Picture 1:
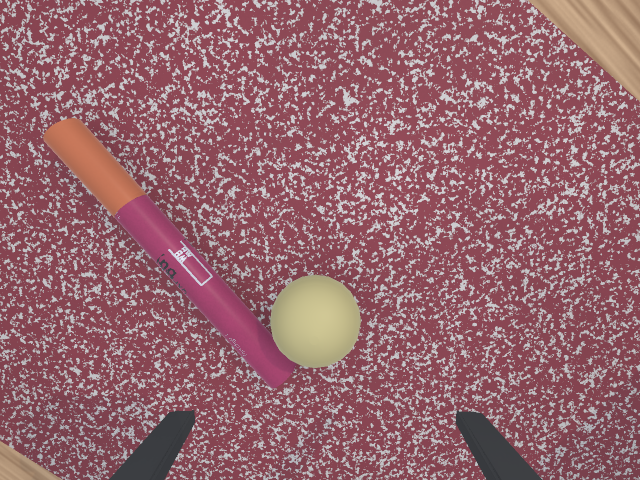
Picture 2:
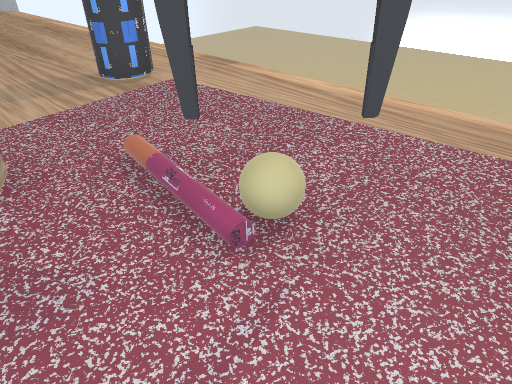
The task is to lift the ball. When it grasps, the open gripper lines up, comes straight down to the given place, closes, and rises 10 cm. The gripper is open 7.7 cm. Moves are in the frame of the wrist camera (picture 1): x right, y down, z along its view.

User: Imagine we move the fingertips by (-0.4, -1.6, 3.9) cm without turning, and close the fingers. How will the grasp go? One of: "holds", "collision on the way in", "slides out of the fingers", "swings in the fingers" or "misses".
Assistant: holds
